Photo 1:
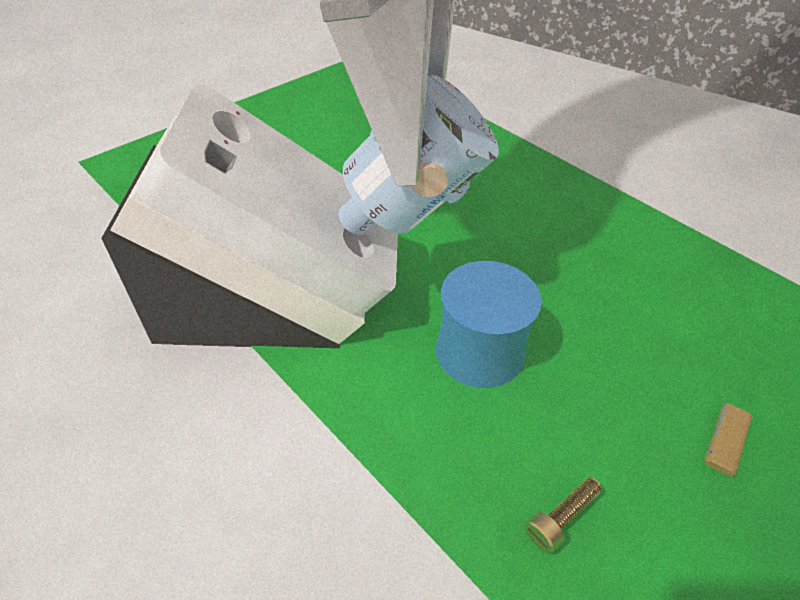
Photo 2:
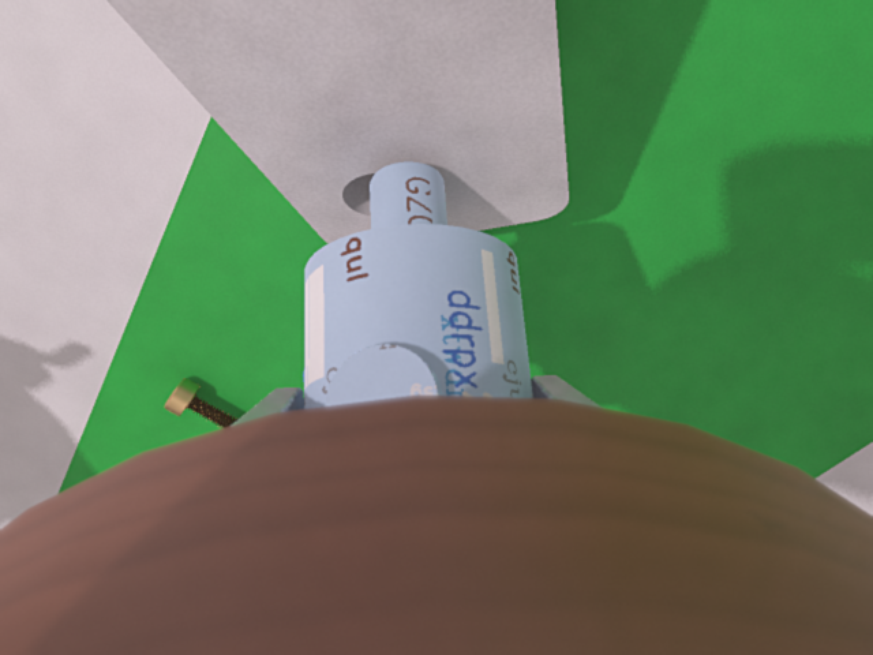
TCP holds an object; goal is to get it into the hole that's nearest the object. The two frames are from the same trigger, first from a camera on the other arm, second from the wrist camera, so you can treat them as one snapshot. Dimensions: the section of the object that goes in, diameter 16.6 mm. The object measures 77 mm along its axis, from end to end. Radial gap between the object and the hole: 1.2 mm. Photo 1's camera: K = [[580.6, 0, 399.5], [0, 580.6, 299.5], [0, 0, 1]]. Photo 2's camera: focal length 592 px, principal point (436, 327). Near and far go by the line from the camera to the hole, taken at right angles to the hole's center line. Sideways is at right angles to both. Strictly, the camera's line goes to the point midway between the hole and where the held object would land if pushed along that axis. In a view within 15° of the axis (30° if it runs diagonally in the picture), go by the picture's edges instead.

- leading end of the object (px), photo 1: (351, 221)
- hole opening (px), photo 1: (358, 242)
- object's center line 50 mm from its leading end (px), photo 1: (419, 157)
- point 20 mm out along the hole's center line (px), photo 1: (383, 218)
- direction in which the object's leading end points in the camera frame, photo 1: [-0.66, 0.50, 0.56]
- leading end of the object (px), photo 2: (406, 182)
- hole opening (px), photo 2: (382, 196)
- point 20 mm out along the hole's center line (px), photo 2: (384, 271)
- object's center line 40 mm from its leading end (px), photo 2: (416, 353)
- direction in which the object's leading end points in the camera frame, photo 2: [-0.06, -0.95, 0.31]
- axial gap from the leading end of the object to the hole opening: 2.4 mm
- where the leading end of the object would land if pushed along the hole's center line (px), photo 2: (406, 173)
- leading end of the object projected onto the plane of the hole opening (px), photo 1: (348, 224)

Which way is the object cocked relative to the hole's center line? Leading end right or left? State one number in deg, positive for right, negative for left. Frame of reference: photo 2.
-0.7

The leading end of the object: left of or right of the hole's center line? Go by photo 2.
right

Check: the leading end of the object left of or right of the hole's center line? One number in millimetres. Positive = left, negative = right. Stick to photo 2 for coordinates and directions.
-5.8

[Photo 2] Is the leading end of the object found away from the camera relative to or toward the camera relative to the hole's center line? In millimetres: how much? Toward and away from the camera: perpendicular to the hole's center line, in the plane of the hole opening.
toward, 9.1 mm

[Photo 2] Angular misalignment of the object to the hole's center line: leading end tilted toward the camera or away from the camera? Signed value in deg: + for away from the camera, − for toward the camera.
-1.9

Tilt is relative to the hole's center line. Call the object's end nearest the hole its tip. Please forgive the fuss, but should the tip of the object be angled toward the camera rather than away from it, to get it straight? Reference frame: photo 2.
No
